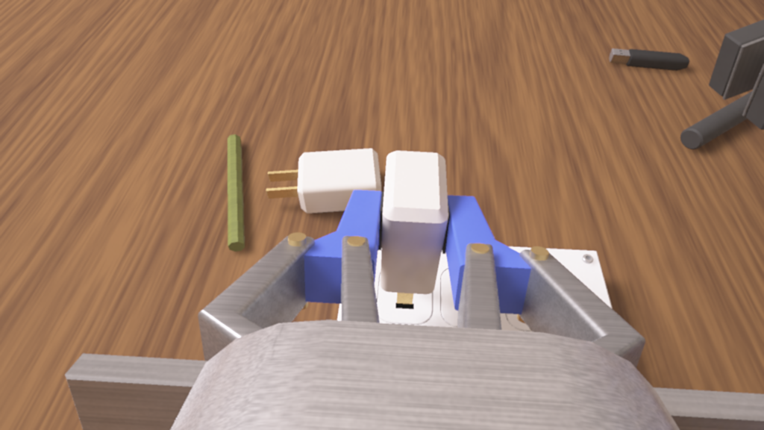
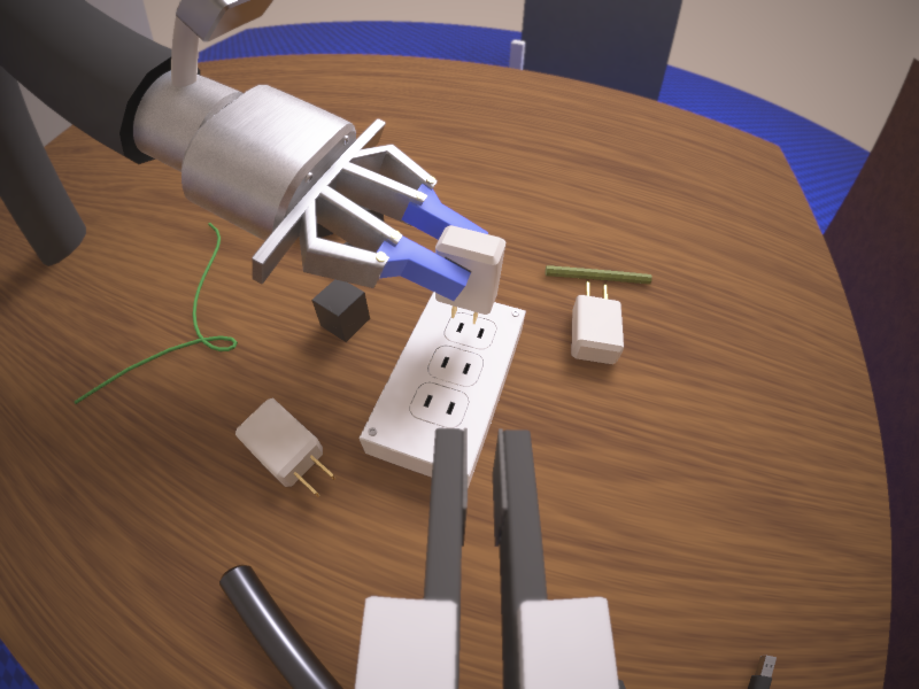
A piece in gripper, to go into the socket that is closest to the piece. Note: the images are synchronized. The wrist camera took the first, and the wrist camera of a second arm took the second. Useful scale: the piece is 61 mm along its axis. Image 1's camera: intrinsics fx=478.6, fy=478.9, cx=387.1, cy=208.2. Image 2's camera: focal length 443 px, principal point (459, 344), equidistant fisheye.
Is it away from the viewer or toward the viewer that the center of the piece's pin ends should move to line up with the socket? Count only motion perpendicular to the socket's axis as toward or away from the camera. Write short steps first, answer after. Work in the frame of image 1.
Image 1: tip at (404, 288), socket at (405, 292)
Image 2: tip at (464, 317), socket at (470, 330)
Let g be the gap along the axis, d the offset away from image 1's camera, and s the offset to the right in image 1
s ≈ -0.3 mm
In image 1 it looks 1.6 mm out along the axis: 0.52 g + 0.86 d = 1.6
In image 2 it looks 7.1 mm out along the axis: 0.62 g - 0.21 d - 0.76 s = 7.1
Solving: g = 9.7 mm, d = -4.0 mm
So: away
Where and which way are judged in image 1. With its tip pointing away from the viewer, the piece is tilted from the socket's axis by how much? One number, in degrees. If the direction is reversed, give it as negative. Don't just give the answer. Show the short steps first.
Tip at (404, 288)
50 mm back along its center line: (414, 202)
If it were straight, that would be at (408, 206)
The difference has a component of 4.3 px away from the viewer
At about 2.31 px/mm, that's 4.3 / 2.31 = 1.9 mm
Its back end leans asin(1.9 / 50) = 2° that way, so its tip points toward the viewer
So: -2
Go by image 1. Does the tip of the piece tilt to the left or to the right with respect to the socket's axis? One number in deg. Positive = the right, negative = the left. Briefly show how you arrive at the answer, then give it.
Tip at (404, 288)
50 mm back along its center line: (414, 202)
If it were straight, that would be at (408, 206)
The difference has a component of 5.3 px to the right
At about 3.09 px/mm, that's 5.3 / 3.09 = 1.7 mm
Its back end leans asin(1.7 / 50) = 2° that way, so its tip points to the left
So: -2
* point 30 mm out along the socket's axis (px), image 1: (407, 250)
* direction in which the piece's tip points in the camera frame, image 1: [-0.03, 0.68, 0.73]
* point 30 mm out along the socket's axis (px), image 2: (472, 296)
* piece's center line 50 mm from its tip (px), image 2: (470, 256)
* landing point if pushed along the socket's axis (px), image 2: (464, 328)
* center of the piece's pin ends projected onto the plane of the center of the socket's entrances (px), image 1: (404, 301)
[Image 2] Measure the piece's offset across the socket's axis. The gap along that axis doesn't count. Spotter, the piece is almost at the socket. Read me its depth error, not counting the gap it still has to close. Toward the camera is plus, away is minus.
-1.4 mm
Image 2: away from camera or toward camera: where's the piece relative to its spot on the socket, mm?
away from camera, 1.4 mm
